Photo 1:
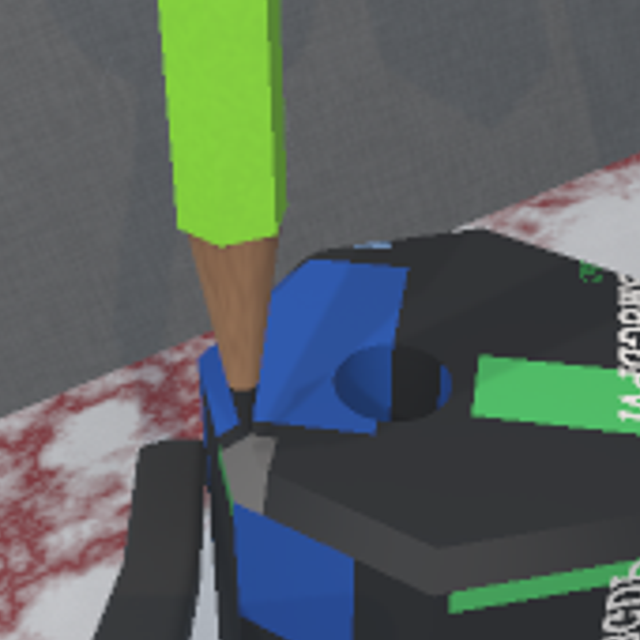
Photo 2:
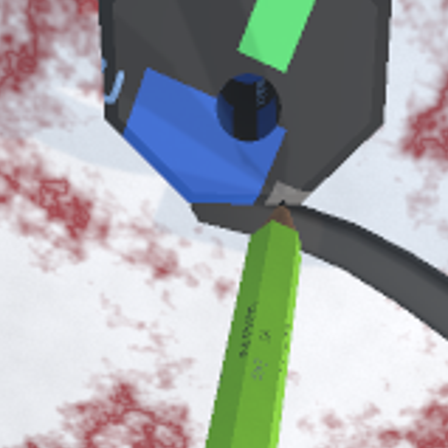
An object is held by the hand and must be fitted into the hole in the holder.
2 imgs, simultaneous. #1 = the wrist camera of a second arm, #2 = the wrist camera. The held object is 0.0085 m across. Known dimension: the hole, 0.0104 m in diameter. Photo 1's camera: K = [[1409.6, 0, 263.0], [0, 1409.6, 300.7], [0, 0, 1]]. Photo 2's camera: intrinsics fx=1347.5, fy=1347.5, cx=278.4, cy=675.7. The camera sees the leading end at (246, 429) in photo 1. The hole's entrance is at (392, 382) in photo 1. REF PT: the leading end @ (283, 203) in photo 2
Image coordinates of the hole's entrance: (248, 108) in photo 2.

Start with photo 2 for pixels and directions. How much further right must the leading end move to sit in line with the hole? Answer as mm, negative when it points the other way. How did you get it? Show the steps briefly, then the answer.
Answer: Leading end at (283, 203), hole at (248, 108)
Gap along the axis ≈ 2.5 mm
Pushed straight in, it lands at (282, 197)
Its miss has a component of 30.7 px right
Scale that way ≈ 6.19 px/mm
Offset = 30.7 / 6.19 = 5.0 mm
Answer: -5.0
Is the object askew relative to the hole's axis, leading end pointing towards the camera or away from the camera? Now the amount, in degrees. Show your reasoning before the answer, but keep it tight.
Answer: If it were straight, the object would be seen about 19° from end-on
It's seen about 19° from end-on
Its tail end leans 19 - 19 = 0°
Answer: 0 degrees
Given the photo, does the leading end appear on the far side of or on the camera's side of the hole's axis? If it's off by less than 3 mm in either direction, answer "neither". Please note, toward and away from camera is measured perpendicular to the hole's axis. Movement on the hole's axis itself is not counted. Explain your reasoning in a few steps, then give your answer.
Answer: Photo 2: leading end at (283, 203), hole at (248, 108)
Photo 1: leading end at (246, 429), hole at (392, 382)
Let g be the gap along the axis, d the offset away from photo 2's camera, and s the offset to the right in photo 2
s ≈ 5.0 mm
In photo 2 it looks 14.3 mm out along the axis: 0.27 g + 0.96 d - 0.04 s = 14.3
In photo 1 it looks -4.4 mm out along the axis: 0.75 g - 0.22 d - 0.62 s = -4.4
Solving: g = 2.5 mm, d = 14.4 mm
Answer: far side
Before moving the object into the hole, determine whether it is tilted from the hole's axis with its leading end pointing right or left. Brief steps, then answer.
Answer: Leading end at (283, 203)
50 mm back along its center line: (262, 328)
If it were straight, that would be at (291, 331)
The difference has a component of 29.5 px left
At about 7.45 px/mm, that's 29.5 / 7.45 = 4.0 mm
Its tail end leans asin(4.0 / 50) = 5° that way, so its leading end points right
Answer: right
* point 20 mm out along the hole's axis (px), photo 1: (399, 191)
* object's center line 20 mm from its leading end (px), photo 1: (233, 218)
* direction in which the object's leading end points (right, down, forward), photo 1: [0.04, 0.83, 0.55]
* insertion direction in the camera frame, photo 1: [0.03, 0.79, 0.62]
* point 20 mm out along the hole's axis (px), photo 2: (248, 147)
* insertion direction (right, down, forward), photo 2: [-0.02, -0.62, 0.78]
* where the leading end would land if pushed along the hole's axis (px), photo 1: (247, 451)
